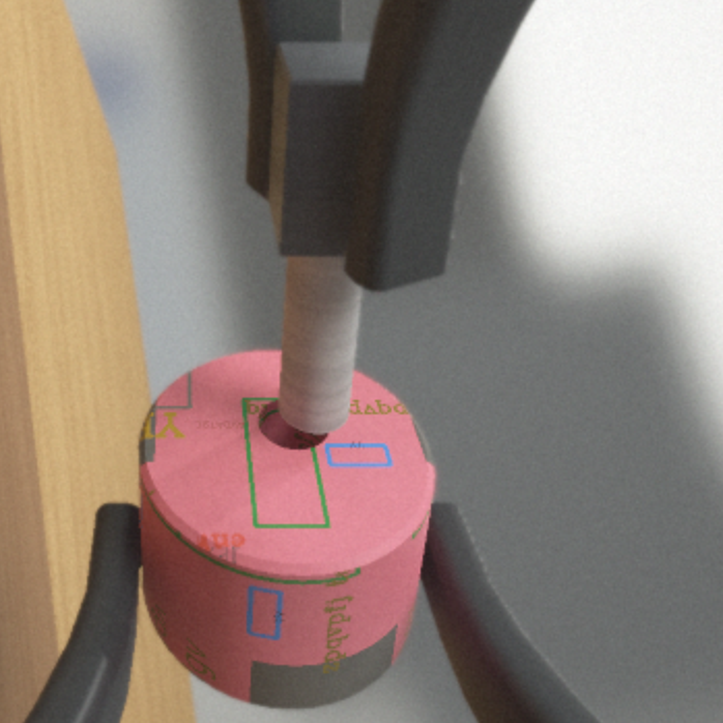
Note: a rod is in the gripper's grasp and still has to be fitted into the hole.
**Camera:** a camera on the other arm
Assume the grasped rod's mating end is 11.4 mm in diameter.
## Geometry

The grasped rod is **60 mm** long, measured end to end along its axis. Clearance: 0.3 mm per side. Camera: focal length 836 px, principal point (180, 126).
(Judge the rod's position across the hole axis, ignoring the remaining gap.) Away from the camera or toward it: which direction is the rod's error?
Toward the camera.
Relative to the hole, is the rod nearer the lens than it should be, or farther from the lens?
Nearer
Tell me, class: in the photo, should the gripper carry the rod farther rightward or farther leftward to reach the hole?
It should carry it farther leftward.
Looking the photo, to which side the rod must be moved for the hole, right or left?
Left
